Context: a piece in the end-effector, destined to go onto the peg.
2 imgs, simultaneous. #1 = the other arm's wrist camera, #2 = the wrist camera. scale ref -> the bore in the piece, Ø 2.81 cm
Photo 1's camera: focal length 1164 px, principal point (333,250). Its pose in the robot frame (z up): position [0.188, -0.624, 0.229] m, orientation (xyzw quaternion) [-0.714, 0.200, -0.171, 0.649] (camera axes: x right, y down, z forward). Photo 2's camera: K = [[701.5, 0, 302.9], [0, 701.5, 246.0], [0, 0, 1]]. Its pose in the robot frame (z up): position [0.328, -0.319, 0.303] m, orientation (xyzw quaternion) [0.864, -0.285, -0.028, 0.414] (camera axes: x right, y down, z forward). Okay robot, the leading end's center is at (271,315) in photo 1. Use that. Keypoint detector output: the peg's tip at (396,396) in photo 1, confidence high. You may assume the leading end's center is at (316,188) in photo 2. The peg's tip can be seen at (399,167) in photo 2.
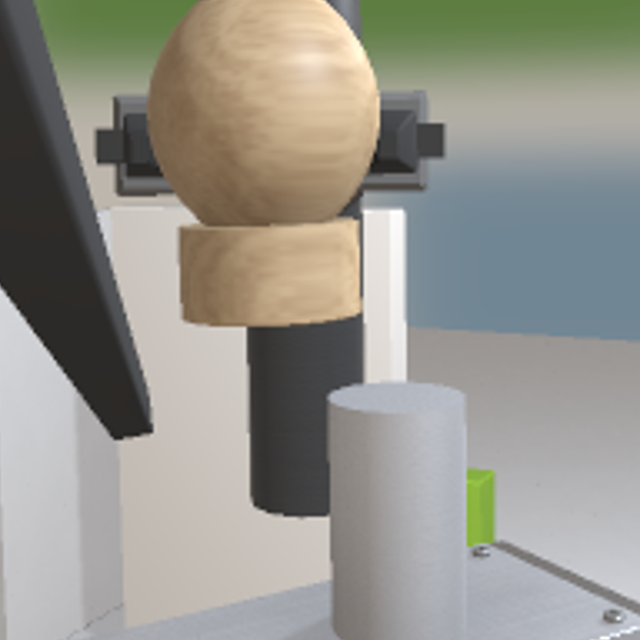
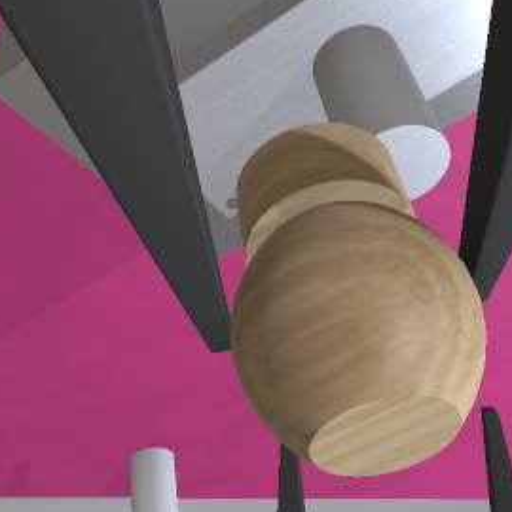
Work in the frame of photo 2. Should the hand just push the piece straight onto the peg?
No. Swing the piece's rear end 2° farther from the camera, pivoting on its leading end. Shift the piece 20 mm right and 17 mm farther from the camera. Then slide it straight on.
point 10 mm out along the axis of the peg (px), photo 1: (396,344)
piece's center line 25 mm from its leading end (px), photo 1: (267,188)
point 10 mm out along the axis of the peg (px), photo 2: (411,194)
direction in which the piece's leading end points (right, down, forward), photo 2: [-0.17, -0.71, 0.68]
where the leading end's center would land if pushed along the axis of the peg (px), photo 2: (303,146)
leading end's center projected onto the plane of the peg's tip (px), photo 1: (273,386)
